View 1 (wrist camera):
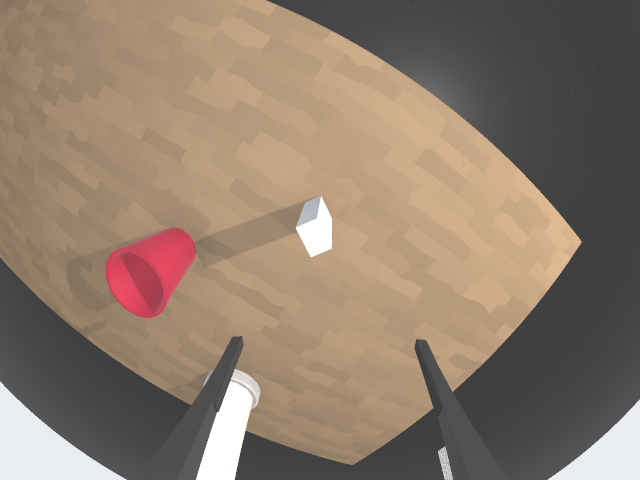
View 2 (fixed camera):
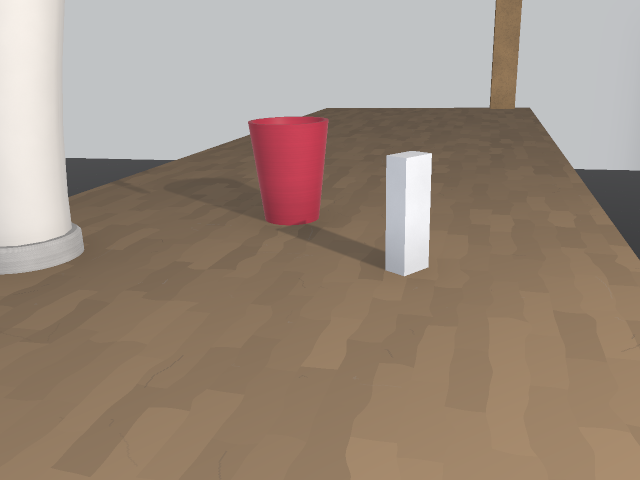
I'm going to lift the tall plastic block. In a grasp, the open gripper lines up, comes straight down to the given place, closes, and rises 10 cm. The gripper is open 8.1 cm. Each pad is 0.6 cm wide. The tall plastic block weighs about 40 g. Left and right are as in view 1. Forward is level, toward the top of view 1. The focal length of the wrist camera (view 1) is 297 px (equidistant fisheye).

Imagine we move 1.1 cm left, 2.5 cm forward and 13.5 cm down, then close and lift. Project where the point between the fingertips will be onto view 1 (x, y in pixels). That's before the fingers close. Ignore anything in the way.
[318, 212]

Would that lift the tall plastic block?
No.
